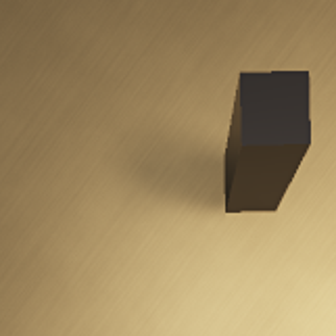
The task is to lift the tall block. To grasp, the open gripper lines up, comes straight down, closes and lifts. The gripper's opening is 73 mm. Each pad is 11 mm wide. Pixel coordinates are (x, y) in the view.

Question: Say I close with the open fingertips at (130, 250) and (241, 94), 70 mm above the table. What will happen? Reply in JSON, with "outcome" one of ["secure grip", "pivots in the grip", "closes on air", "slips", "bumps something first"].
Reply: {"outcome": "bumps something first"}
